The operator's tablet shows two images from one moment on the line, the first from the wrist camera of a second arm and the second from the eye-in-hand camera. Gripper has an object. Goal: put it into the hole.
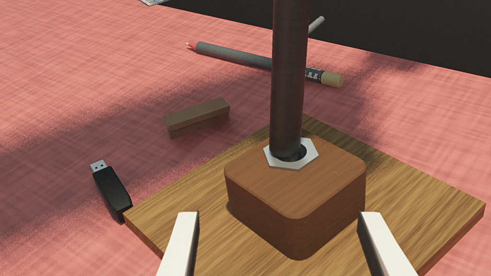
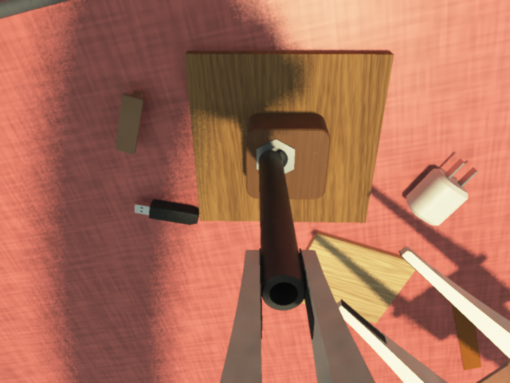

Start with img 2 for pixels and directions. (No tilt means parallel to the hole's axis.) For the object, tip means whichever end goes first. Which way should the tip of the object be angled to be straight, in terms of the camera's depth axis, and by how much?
Toward the camera, 7°
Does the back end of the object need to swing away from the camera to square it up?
Yes
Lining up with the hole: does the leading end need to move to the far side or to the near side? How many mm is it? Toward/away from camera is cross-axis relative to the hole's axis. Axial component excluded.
0.7 mm to the near side
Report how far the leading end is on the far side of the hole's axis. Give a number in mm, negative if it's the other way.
0.7
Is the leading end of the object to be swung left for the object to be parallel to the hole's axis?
no
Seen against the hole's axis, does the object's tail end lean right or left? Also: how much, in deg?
2° right
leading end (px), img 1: (284, 148)
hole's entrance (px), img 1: (290, 151)
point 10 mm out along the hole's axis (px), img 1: (289, 135)
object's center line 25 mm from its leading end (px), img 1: (286, 103)
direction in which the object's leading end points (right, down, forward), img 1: [0.00, 0.84, 0.54]
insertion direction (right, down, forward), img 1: [0.11, 0.80, 0.59]
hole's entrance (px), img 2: (275, 159)
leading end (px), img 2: (270, 161)
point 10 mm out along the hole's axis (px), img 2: (275, 166)
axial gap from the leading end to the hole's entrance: 1.1 mm
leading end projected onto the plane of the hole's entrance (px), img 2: (270, 160)
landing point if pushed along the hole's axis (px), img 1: (284, 149)
